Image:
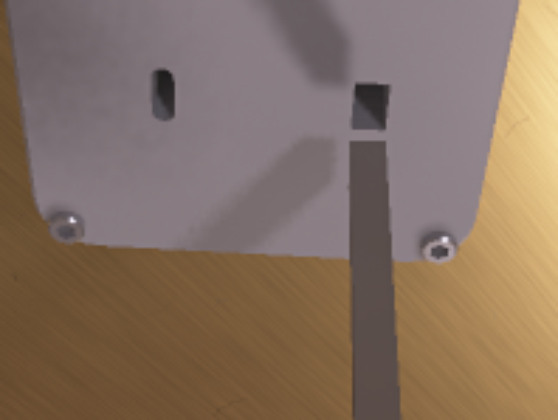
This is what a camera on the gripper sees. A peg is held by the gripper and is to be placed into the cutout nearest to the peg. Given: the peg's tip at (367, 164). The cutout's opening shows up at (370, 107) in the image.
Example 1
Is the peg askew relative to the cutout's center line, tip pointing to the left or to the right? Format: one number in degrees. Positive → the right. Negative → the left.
-1
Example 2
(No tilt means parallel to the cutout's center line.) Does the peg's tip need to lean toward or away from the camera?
It needs to lean toward the camera.
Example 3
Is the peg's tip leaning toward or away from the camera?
It's leaning away from the camera.
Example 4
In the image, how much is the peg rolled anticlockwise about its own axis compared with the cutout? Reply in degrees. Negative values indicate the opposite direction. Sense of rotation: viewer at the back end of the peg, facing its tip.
+3
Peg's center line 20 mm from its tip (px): (370, 260)
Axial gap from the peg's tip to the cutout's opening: 11.4 mm
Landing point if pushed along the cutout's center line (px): (366, 114)
